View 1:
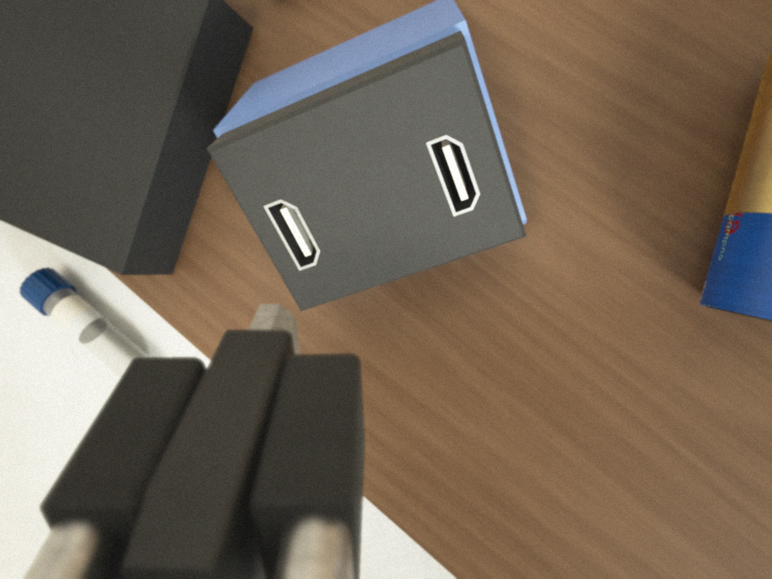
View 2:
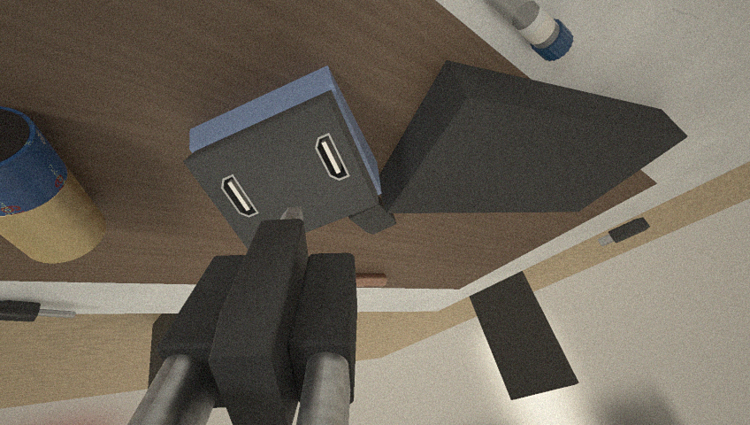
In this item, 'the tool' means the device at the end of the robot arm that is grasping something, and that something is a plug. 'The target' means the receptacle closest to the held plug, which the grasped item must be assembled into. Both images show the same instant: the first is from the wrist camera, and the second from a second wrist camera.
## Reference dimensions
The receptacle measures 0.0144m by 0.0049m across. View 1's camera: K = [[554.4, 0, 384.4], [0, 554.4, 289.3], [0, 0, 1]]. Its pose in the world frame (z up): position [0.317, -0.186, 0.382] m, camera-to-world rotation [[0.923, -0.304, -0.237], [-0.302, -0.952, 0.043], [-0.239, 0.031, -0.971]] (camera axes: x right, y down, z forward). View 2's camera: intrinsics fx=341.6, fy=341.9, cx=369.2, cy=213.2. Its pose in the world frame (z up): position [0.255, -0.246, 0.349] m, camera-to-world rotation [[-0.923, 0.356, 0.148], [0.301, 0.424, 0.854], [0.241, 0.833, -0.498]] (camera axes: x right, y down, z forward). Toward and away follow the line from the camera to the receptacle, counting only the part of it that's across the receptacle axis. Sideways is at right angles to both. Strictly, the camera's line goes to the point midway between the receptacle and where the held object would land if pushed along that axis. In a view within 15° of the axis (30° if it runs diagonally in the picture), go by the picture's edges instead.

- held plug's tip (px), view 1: (283, 345)
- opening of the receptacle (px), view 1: (295, 234)
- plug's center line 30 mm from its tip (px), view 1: (217, 542)
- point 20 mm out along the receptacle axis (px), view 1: (273, 285)
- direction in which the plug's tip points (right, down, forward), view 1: [0.05, -0.52, 0.85]
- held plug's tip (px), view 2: (295, 234)
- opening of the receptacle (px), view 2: (331, 158)
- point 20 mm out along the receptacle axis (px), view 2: (327, 185)
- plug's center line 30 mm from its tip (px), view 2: (266, 349)
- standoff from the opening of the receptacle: 40.1 mm
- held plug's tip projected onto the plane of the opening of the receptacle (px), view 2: (312, 166)
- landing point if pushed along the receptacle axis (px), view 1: (324, 223)
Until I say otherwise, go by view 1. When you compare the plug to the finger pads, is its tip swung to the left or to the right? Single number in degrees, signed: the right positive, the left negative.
3
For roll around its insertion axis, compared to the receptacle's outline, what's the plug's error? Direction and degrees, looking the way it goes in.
Clockwise 21°
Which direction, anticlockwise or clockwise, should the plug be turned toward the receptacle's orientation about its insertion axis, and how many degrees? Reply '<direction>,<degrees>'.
anticlockwise,21
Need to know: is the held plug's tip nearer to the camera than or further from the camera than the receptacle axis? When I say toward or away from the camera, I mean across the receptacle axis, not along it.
nearer
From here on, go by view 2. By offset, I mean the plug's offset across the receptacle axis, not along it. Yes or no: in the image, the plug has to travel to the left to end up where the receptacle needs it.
No
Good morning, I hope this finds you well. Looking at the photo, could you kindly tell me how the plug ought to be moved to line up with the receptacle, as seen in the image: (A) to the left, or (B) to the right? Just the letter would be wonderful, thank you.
B
